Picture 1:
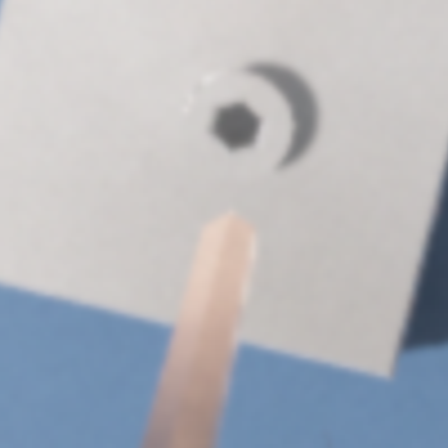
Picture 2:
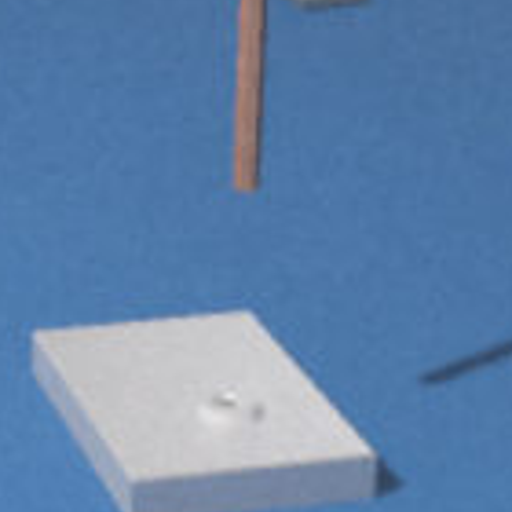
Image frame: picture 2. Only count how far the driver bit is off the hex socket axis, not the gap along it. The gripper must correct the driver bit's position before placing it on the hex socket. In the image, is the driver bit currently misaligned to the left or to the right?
To the right
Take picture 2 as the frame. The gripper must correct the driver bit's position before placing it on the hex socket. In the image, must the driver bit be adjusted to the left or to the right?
To the left
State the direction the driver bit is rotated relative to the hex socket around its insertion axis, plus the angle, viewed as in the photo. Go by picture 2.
counterclockwise, 13°
